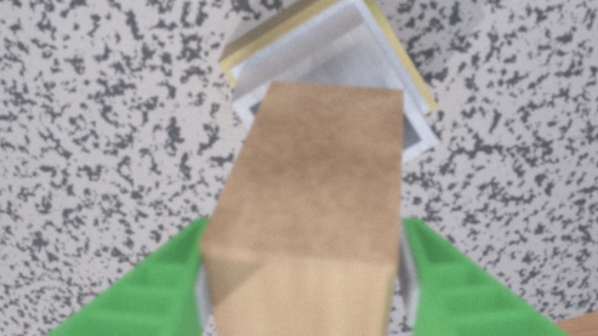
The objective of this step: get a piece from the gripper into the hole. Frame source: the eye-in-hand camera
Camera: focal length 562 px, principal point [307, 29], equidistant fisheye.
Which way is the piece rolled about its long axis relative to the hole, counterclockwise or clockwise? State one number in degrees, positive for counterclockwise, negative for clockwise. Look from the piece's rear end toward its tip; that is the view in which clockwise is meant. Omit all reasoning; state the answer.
-33

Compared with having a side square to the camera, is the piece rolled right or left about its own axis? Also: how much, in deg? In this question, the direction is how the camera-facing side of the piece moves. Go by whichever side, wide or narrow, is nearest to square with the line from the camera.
9° left

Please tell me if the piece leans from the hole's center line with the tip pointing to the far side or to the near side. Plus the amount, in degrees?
7° to the near side

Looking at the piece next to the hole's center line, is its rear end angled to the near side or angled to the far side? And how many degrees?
7° to the far side

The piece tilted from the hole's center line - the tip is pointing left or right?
Right

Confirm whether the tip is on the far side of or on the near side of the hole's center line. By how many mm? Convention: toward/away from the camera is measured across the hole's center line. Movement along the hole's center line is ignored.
1.7 mm to the near side

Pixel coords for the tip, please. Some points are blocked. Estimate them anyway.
[336, 136]

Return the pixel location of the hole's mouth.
[337, 125]

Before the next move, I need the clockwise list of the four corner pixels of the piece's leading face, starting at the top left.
[278, 82], [398, 90], [390, 185], [282, 176]

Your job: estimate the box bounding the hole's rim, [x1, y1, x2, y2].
[247, 40, 422, 199]

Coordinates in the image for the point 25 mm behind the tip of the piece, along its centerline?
[321, 210]

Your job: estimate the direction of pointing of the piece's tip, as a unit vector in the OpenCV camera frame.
[0.16, -0.40, 0.90]

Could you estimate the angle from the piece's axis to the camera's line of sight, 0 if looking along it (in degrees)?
35

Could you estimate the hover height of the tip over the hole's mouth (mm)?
9.4

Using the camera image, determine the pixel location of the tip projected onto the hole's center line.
[339, 143]

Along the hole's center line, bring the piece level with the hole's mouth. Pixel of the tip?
[334, 119]
